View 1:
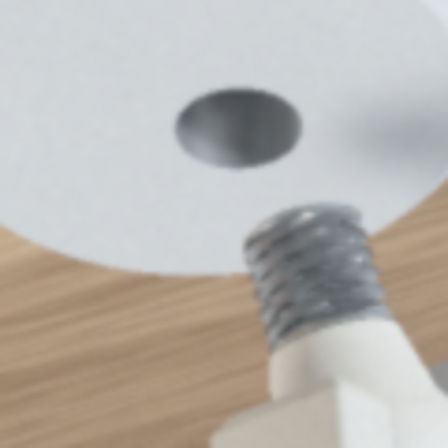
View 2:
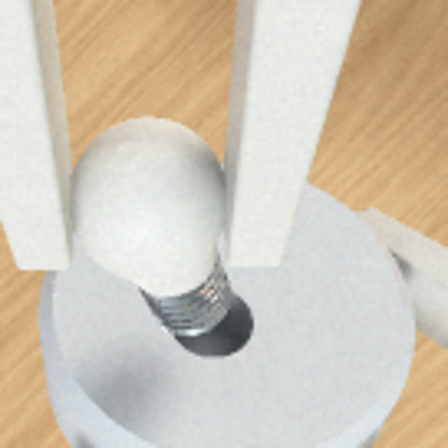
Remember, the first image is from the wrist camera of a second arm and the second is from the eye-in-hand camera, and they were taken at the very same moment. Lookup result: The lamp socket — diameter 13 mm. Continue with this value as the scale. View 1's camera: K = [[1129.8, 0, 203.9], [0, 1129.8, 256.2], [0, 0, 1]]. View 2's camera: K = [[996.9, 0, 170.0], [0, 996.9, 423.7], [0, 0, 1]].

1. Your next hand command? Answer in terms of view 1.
Swing the held bulb's rear end 12.6° left and 10.2° to the near side, pivoting on its leading end. Move the held bulb 5.7 mm left. Then push it straight in.
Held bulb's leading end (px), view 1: (300, 229)
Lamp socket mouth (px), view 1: (238, 130)
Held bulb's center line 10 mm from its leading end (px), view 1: (328, 326)
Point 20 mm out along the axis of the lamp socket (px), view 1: (241, 302)
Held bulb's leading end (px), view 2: (191, 300)
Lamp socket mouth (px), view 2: (211, 321)
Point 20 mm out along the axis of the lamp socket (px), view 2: (223, 243)
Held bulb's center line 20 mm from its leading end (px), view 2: (157, 222)
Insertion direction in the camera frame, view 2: [-0.05, 0.44, 0.90]
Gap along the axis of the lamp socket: 12.0 mm
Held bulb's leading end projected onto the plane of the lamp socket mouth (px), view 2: (186, 343)
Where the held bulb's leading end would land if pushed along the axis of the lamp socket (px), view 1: (295, 130)
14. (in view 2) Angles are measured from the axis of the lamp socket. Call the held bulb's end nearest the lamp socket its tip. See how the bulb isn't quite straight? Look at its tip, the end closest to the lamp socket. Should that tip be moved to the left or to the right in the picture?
Left
